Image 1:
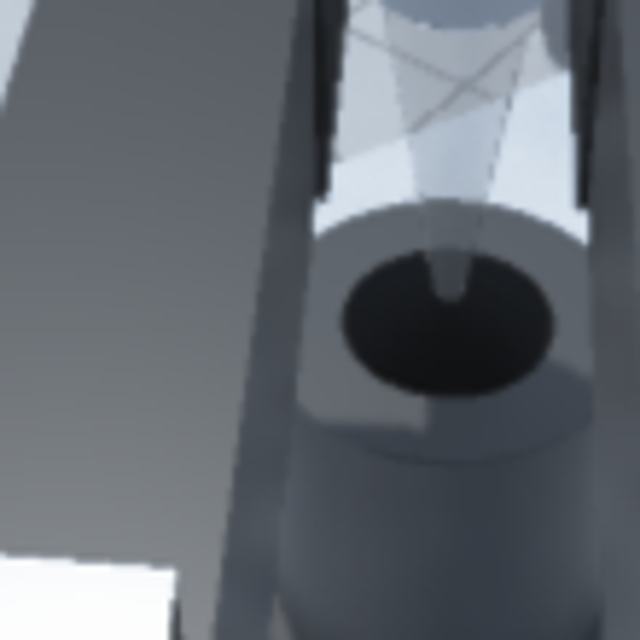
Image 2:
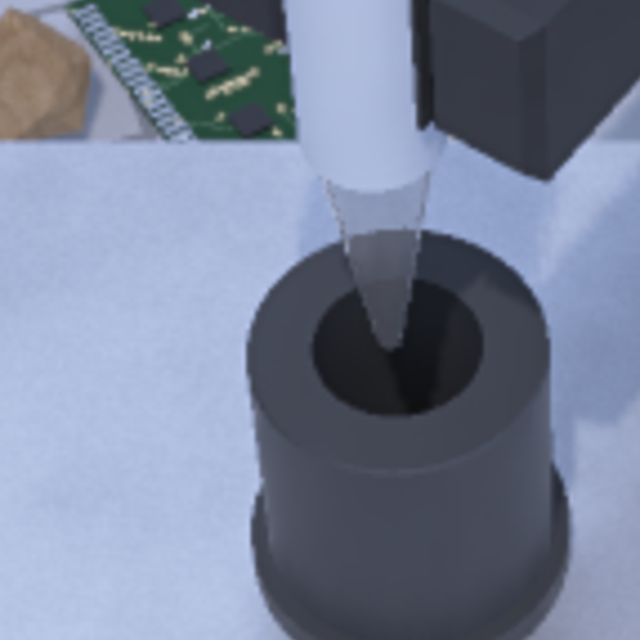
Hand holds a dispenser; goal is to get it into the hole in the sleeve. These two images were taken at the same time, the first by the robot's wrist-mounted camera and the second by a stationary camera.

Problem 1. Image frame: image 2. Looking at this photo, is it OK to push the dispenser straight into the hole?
Yes. It's lined up and straight, so slide it straight in.
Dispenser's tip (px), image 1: [449, 288]
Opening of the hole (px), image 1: [448, 321]
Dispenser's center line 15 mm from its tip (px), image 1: [453, 151]
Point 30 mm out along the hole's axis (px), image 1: [458, 34]
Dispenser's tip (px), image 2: [389, 339]
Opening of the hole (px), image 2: [397, 346]
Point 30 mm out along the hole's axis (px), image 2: [383, 157]
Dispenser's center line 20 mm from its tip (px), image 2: [380, 215]
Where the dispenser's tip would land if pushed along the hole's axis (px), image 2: [390, 354]
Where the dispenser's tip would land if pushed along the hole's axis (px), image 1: [448, 310]
